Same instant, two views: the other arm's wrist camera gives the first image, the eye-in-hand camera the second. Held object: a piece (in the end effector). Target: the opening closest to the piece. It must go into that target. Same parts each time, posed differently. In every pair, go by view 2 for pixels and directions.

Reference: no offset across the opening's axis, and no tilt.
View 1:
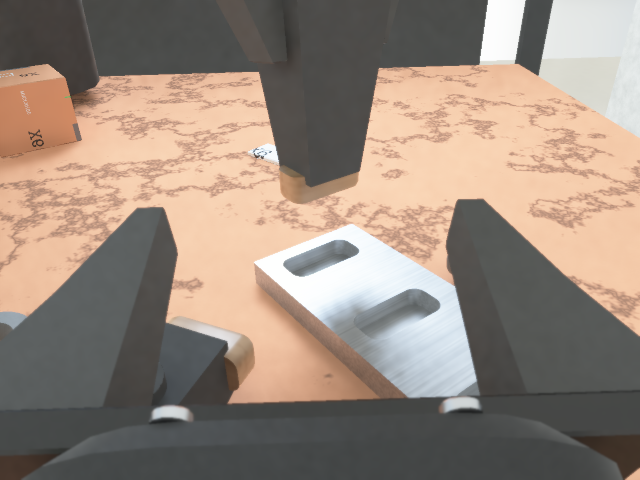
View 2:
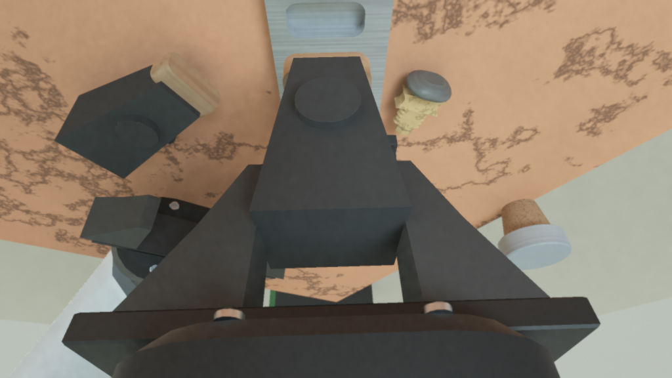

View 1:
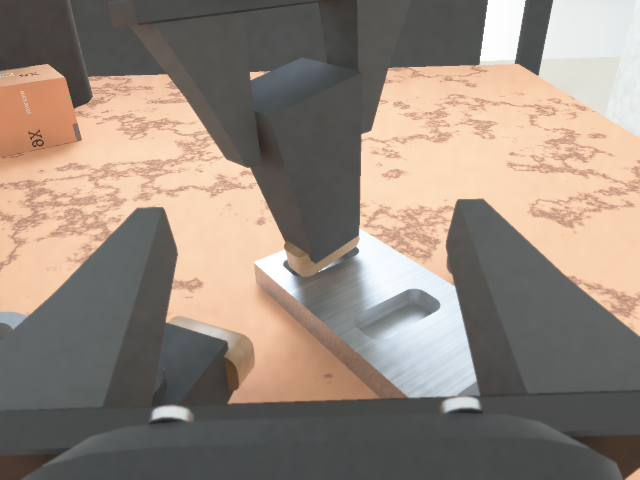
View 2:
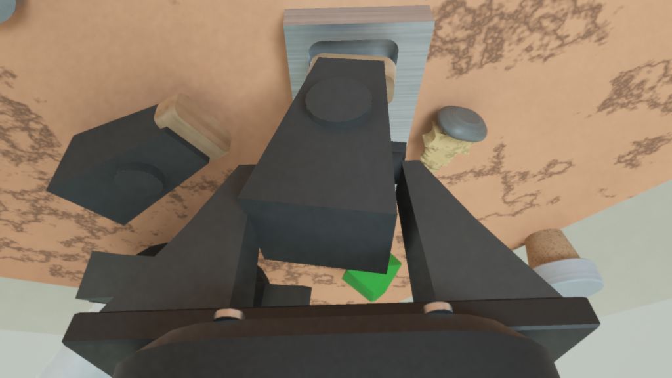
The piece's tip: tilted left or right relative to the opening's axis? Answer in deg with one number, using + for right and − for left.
11
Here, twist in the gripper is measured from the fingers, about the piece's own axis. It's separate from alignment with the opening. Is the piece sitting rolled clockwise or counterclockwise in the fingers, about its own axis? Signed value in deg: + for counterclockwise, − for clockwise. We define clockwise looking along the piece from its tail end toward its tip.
2
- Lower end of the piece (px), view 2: (353, 70)
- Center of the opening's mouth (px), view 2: (353, 59)
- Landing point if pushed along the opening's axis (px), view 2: (352, 65)
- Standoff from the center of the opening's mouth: 2.9 mm

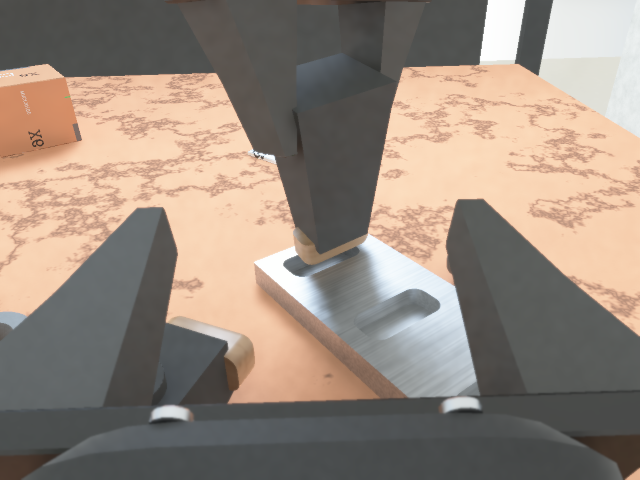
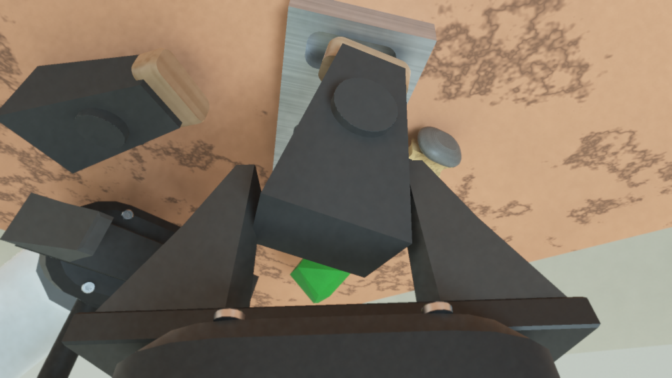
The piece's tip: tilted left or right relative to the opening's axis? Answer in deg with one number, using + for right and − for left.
8
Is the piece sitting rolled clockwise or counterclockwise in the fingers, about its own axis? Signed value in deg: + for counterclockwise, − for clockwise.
-16
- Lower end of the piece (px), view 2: (367, 63)
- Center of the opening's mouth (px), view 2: (350, 57)
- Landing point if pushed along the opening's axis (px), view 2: (367, 58)
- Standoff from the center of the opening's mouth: 2.7 mm

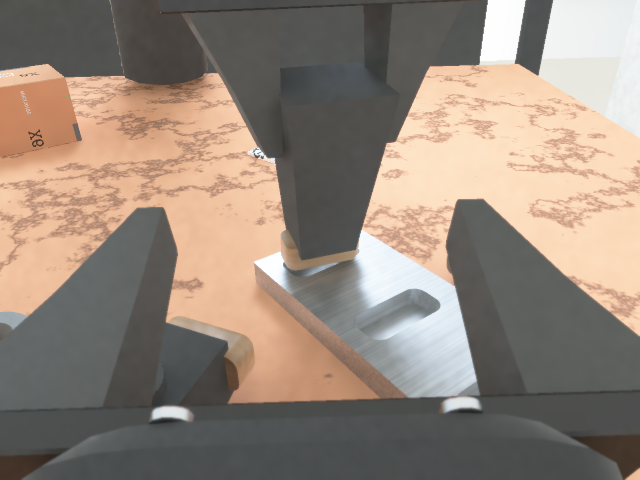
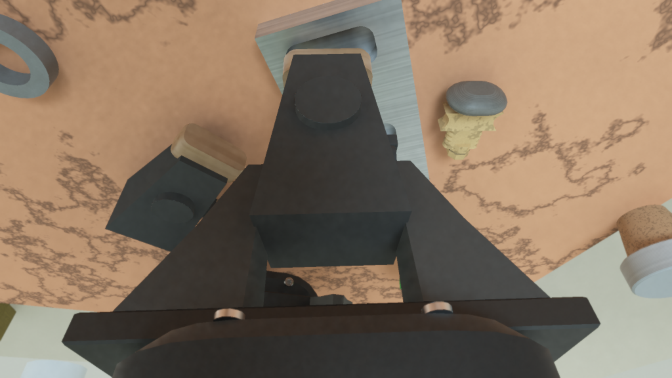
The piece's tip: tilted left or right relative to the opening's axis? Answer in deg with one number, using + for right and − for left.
-1
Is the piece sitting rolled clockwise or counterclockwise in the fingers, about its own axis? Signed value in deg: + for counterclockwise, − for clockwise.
0
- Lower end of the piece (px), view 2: (327, 63)
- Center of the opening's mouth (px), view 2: (331, 55)
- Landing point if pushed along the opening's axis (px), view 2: (327, 60)
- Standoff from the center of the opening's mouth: 2.4 mm
